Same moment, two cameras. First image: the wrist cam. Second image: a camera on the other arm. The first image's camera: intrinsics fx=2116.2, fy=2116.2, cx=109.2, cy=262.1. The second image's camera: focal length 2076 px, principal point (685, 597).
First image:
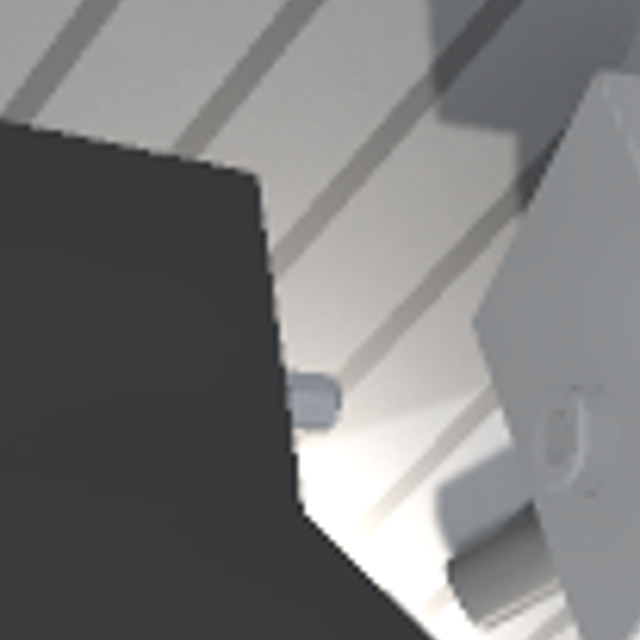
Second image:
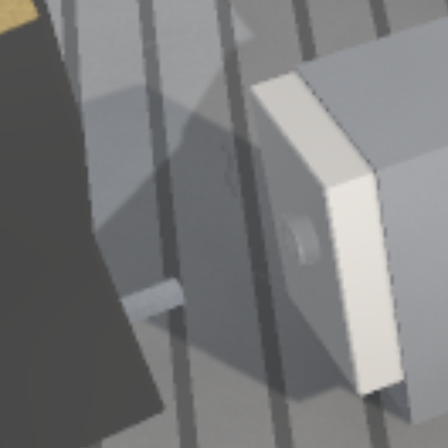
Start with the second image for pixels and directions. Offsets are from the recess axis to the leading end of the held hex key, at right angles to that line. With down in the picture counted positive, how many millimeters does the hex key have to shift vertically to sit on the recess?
-1 mm

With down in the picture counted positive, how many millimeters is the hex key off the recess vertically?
1 mm

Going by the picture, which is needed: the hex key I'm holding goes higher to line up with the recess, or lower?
higher
